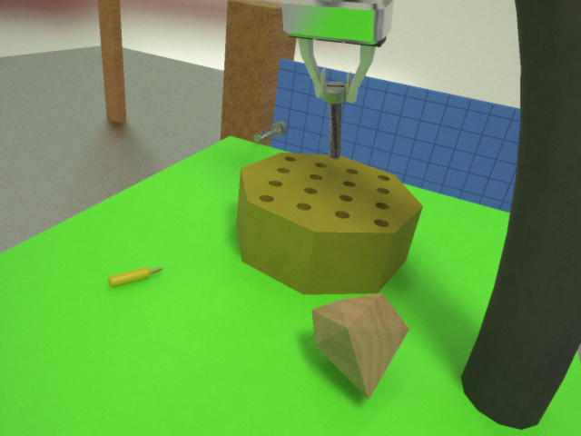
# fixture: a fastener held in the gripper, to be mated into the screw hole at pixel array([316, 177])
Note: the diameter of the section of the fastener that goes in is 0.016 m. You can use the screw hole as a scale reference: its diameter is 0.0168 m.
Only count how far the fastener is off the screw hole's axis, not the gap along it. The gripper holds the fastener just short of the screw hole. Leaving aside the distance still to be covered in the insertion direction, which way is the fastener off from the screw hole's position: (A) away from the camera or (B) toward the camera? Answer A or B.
A
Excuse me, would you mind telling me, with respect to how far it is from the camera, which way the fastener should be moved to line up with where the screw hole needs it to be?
Nearer the camera
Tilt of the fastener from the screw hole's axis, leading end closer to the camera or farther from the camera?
Farther
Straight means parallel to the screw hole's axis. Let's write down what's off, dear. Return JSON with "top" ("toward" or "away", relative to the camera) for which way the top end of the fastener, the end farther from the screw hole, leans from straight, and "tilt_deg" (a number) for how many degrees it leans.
{"top": "toward", "tilt_deg": 13}
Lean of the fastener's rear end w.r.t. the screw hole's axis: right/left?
Left
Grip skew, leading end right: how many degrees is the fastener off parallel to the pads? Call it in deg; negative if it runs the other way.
0
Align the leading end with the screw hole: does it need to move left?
Yes
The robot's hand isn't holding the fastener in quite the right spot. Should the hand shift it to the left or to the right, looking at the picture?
It should shift it to the left.
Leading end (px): [335, 156]
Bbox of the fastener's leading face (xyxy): [329, 153, 340, 159]
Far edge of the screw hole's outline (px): [316, 174]
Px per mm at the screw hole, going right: 0.8
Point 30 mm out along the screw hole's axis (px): [319, 155]
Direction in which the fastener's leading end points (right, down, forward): [0.06, 0.75, 0.66]
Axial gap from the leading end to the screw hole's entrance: 20.3 mm
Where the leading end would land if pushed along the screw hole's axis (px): [332, 170]
